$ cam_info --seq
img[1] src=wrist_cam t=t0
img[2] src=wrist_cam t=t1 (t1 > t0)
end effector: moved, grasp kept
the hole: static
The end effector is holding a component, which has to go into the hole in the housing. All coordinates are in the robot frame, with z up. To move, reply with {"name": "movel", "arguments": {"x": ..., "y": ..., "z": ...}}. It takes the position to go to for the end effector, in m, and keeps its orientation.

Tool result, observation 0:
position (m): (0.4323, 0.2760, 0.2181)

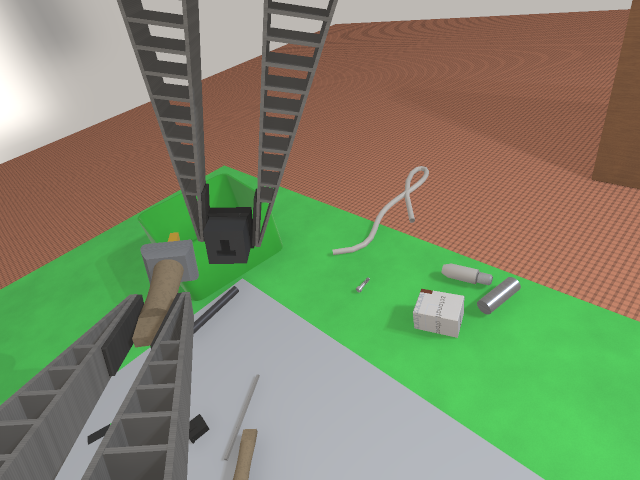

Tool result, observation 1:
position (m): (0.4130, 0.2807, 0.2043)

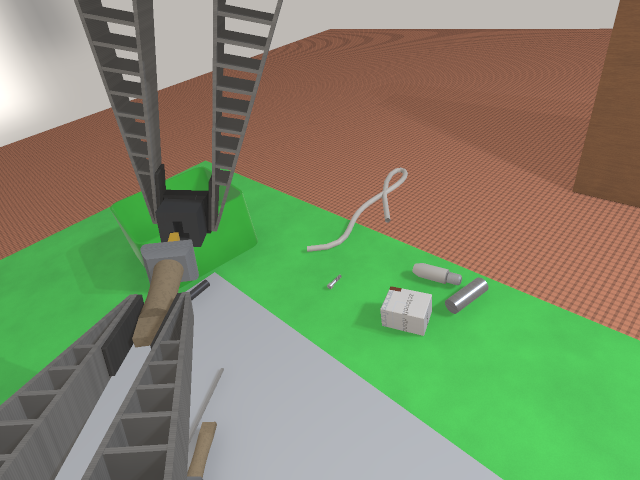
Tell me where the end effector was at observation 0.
(0.4323, 0.2760, 0.2181)

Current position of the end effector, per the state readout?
(0.4130, 0.2807, 0.2043)
